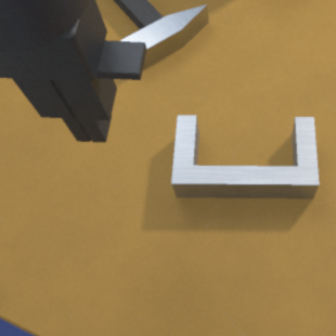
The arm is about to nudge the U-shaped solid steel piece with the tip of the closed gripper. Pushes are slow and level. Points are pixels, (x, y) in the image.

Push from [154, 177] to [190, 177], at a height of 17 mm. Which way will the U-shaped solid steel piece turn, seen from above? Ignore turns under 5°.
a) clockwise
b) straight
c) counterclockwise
b
